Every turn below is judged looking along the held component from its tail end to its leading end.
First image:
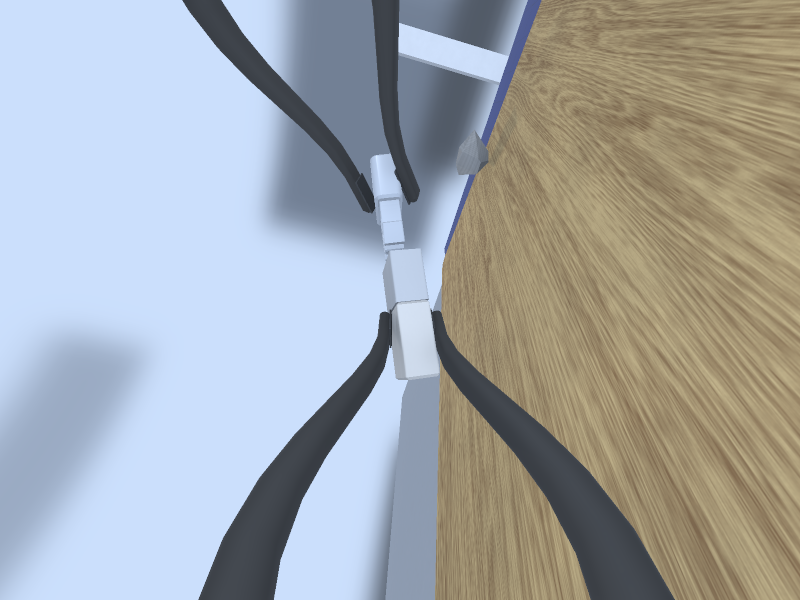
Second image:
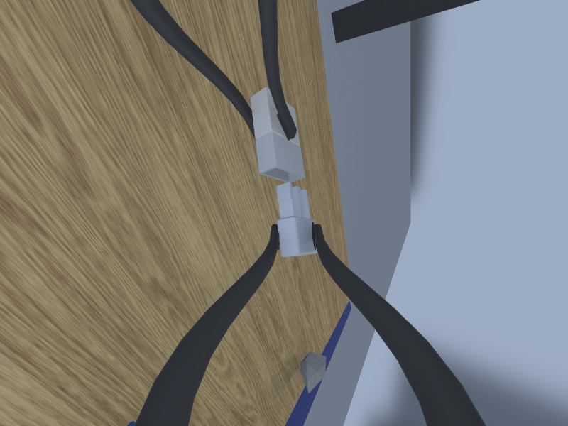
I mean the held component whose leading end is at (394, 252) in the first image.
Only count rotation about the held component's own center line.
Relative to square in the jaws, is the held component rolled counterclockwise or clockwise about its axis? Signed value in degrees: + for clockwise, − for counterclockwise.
-29
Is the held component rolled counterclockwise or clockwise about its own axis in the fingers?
Counterclockwise
